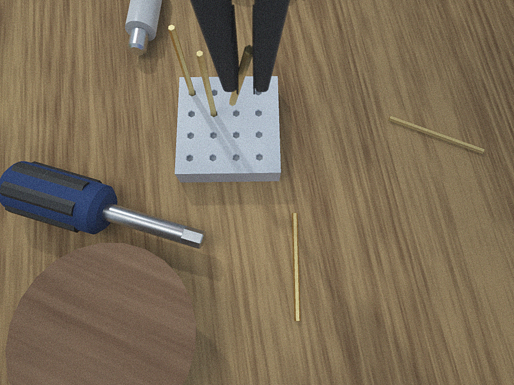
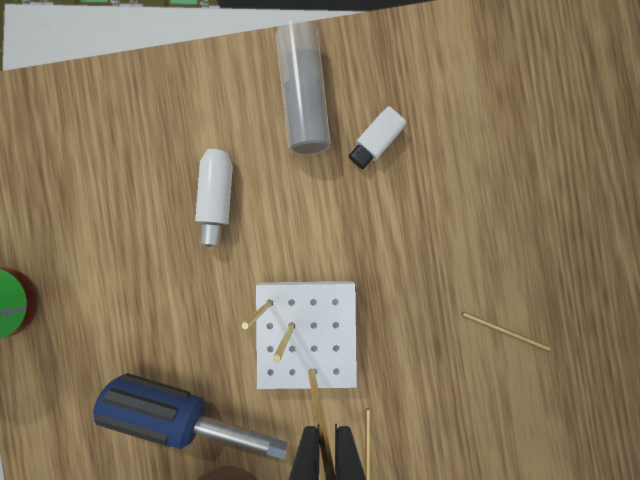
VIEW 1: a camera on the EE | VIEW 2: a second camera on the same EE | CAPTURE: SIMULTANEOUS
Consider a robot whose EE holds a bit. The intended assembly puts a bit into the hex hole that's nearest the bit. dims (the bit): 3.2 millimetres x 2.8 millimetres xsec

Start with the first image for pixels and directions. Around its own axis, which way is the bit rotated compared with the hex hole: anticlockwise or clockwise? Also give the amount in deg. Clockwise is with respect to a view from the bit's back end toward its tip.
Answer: Hard to tell from this view: probably between 17.0° clockwise and 24.0° anticlockwise. A closer look or another angle would help.
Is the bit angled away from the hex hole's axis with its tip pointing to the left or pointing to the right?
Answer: Left
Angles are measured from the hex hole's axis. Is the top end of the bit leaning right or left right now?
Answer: Right
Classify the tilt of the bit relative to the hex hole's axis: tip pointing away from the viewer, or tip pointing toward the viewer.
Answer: Away
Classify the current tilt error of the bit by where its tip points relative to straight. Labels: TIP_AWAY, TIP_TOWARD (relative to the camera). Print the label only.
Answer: TIP_AWAY
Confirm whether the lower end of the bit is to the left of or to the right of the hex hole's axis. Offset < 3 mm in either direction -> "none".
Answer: none
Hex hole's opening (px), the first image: (236, 134)
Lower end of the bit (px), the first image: (232, 102)
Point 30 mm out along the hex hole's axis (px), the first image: (232, 107)
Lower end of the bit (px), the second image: (311, 371)
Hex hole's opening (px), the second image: (314, 348)
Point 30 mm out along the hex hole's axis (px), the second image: (311, 370)
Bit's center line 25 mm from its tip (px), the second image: (318, 411)
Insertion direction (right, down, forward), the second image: [0.00, 0.01, 1.00]
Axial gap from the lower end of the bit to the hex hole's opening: 32.8 mm
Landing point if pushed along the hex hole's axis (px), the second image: (314, 347)
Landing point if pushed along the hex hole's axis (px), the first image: (236, 133)
